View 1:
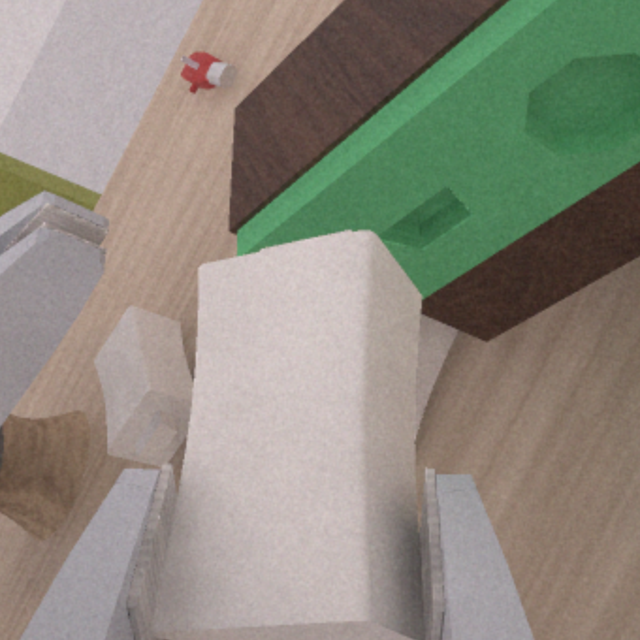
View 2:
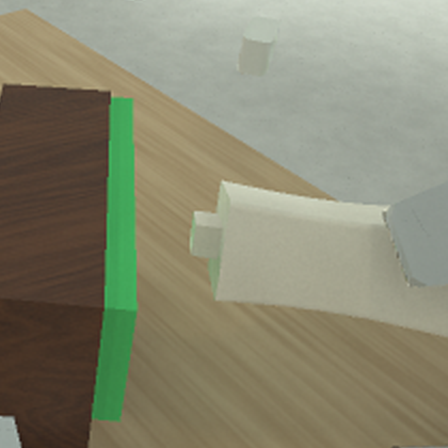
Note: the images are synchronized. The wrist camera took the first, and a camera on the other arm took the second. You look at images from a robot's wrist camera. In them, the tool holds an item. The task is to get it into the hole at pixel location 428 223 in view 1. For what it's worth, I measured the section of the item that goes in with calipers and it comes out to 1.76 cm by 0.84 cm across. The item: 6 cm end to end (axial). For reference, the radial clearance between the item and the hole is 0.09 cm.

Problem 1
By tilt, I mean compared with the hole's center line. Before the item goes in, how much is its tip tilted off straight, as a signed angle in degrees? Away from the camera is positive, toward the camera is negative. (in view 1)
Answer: -4°
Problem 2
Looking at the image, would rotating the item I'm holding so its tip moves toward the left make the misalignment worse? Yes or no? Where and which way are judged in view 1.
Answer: No
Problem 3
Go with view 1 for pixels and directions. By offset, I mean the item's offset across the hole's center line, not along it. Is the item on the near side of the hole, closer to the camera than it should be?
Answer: Yes
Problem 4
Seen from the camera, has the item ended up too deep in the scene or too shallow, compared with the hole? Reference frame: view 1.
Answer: Too shallow
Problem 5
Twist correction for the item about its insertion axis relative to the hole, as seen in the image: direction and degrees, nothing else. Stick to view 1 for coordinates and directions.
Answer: counterclockwise 26°
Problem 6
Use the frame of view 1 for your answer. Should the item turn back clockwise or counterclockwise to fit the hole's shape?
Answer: counterclockwise
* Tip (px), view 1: (315, 250)
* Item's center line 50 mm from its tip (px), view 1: (297, 559)
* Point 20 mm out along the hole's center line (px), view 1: (440, 311)
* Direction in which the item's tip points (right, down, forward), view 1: [0.01, -0.81, 0.58]
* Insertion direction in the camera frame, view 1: [-0.07, -0.77, 0.64]
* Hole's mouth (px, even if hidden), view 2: (126, 284)
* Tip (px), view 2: (192, 233)
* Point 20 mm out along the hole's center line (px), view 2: (198, 291)
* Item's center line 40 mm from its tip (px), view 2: (357, 257)
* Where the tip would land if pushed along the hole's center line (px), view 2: (136, 228)
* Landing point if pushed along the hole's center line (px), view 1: (313, 187)
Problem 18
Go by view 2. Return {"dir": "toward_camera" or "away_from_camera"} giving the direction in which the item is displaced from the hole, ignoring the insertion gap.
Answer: {"dir": "toward_camera"}
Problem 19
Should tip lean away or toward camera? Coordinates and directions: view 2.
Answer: toward
